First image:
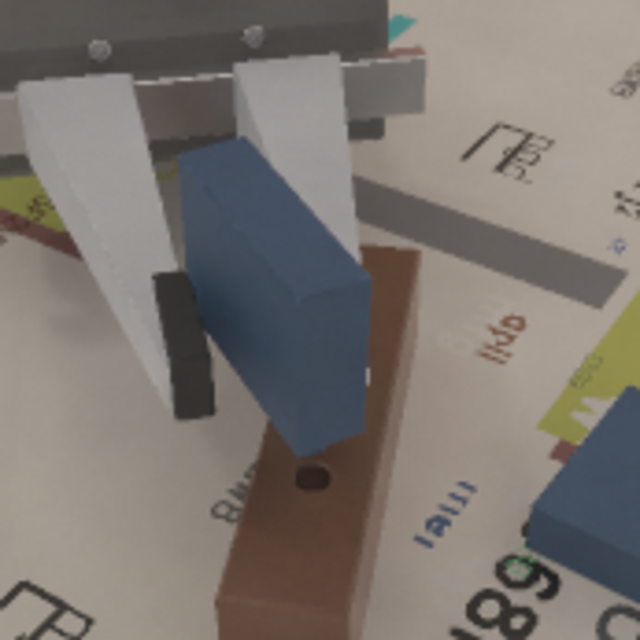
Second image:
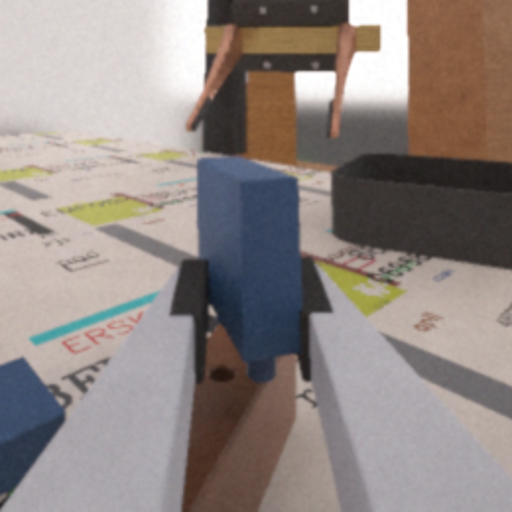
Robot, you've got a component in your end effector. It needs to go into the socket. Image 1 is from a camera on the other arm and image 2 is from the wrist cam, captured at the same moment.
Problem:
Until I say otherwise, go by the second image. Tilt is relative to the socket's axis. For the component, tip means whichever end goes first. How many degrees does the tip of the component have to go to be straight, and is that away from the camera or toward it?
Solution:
2°, away from the camera

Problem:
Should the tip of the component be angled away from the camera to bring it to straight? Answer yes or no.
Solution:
yes

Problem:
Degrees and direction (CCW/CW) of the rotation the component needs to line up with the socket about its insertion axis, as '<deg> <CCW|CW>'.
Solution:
39 CW

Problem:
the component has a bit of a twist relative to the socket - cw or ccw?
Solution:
ccw

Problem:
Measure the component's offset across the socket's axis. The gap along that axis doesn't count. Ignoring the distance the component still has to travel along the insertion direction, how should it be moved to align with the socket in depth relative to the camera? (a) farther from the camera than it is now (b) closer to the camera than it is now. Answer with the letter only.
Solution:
b

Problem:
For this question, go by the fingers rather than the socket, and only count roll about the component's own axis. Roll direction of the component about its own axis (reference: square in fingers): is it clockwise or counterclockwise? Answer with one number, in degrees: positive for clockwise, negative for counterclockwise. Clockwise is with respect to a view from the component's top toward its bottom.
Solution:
-16

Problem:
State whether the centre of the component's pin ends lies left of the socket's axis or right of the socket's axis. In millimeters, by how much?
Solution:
9.9 mm right
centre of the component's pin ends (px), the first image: [273, 397]
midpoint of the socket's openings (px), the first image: [325, 426]
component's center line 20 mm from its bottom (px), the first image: [271, 313]
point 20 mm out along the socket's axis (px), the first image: [323, 345]
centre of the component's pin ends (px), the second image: [242, 346]
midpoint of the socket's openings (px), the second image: [199, 404]
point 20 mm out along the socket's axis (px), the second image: [200, 312]
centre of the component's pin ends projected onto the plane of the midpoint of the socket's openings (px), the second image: [242, 398]
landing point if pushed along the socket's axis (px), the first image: [275, 443]
